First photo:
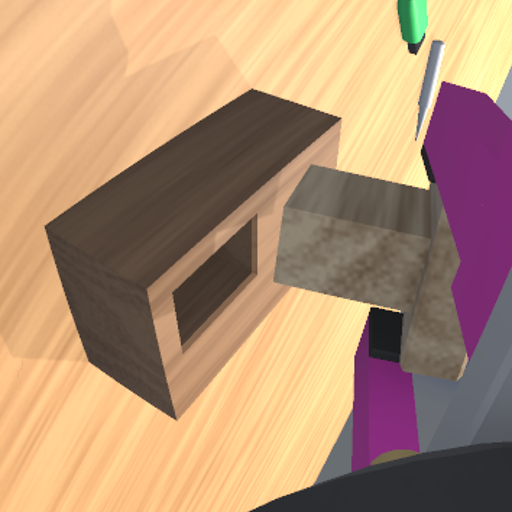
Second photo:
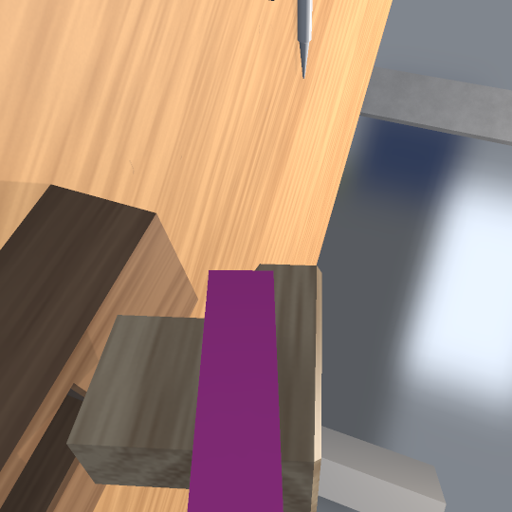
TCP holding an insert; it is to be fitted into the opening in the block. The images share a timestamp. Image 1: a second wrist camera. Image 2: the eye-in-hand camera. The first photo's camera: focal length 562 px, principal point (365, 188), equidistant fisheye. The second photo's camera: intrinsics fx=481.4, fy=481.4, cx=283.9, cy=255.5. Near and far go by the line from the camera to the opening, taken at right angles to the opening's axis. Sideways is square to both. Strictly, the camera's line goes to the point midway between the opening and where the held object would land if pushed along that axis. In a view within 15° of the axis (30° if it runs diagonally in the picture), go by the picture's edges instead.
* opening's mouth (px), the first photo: (220, 282)
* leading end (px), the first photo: (293, 218)
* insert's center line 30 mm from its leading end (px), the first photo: (432, 249)
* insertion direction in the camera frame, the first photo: [-0.90, -0.34, 0.28]
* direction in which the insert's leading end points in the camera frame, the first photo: [-0.98, -0.21, 0.03]
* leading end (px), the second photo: (106, 395)
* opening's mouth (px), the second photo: (54, 464)
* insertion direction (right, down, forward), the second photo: [-0.94, -0.26, 0.23]
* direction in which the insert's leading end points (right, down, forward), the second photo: [-1.00, -0.03, 0.05]
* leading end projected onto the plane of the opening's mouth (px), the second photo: (66, 380)
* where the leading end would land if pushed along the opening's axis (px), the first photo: (256, 203)

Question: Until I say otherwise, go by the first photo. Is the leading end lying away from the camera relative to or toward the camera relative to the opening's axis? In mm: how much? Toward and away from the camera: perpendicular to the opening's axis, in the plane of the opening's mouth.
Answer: away, 1 mm

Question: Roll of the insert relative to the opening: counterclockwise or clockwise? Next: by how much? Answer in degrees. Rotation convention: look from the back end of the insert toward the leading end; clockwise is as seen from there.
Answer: clockwise, 15°

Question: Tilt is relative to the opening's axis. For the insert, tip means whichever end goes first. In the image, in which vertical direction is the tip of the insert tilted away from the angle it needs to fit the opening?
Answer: Down

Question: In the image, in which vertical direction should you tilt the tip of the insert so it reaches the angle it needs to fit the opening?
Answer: Up

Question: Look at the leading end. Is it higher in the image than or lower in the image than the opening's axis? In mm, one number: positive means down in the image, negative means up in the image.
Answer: -19

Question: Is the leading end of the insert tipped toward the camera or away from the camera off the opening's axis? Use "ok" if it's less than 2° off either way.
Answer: toward

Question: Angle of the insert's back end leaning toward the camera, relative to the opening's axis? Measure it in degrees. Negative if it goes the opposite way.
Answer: -13
